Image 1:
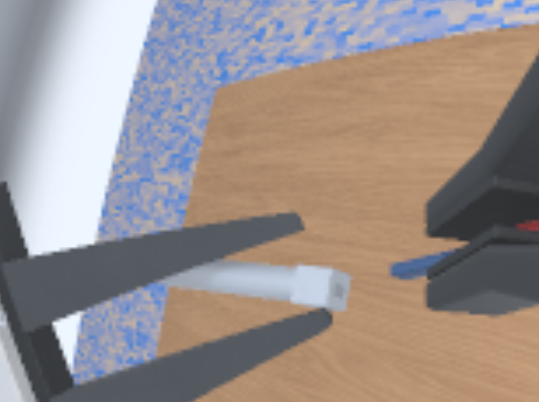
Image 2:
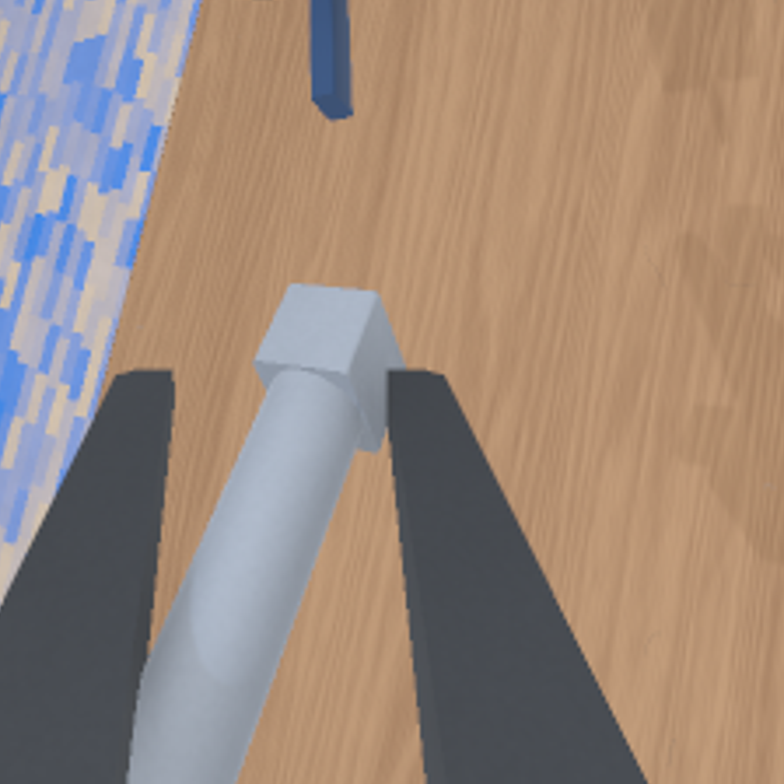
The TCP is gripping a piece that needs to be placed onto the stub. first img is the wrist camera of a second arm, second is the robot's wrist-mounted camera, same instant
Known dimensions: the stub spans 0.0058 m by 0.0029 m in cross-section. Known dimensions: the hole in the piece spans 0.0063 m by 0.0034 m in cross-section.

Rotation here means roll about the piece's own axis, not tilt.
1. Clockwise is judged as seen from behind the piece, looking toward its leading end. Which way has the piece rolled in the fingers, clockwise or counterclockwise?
Counterclockwise
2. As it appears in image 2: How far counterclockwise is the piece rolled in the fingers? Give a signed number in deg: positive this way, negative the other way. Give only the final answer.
19
